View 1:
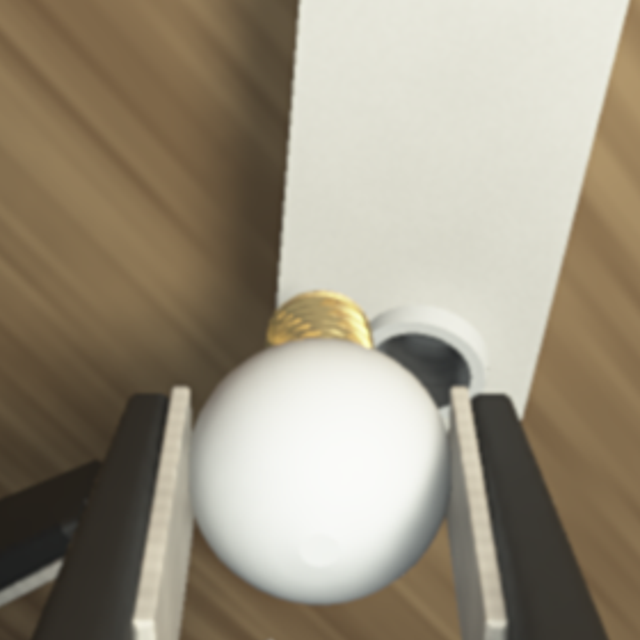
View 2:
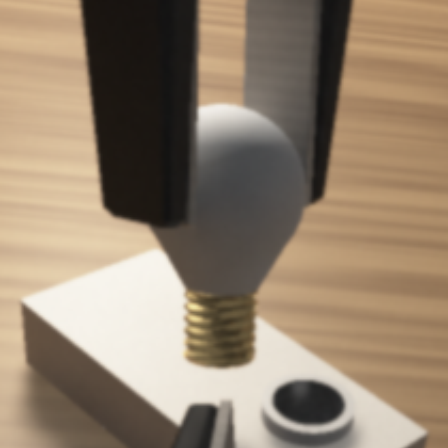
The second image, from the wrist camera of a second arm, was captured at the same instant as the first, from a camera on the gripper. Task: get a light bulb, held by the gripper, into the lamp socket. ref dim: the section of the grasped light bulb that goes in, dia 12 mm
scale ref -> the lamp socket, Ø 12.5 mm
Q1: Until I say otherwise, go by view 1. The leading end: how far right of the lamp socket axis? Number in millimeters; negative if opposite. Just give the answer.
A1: -12.3
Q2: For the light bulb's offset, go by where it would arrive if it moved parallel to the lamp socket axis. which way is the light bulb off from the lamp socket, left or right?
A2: left
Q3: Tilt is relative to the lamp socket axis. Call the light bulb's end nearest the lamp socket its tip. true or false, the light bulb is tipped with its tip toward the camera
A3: false
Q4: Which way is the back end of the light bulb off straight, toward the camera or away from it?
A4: Toward the camera, by 16°.
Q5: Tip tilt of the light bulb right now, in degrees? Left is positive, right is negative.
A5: +10°
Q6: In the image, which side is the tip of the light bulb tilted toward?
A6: Left
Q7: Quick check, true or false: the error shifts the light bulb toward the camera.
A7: True
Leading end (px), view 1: (320, 335)
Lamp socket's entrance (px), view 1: (419, 372)
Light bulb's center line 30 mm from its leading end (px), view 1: (320, 488)
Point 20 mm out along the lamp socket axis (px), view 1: (388, 494)
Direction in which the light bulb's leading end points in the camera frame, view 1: [0.00, -0.51, 0.86]
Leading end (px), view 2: (219, 358)
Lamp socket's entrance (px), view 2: (308, 402)
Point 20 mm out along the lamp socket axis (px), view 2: (320, 302)
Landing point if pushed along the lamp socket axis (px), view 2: (217, 397)
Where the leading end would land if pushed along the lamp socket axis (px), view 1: (335, 288)
